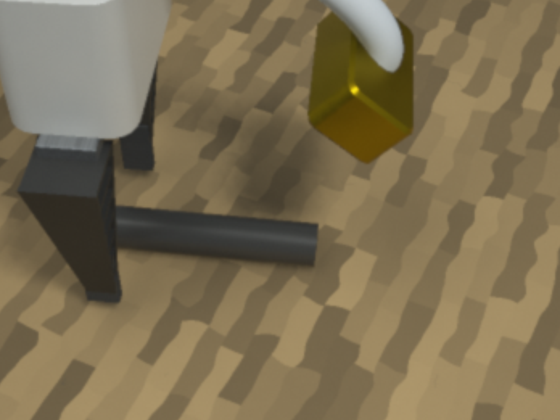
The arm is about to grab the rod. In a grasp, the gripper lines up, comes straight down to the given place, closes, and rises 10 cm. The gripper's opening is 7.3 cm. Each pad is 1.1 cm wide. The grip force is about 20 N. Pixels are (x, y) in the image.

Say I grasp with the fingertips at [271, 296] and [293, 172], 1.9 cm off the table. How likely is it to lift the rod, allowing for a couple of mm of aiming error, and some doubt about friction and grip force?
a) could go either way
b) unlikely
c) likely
b
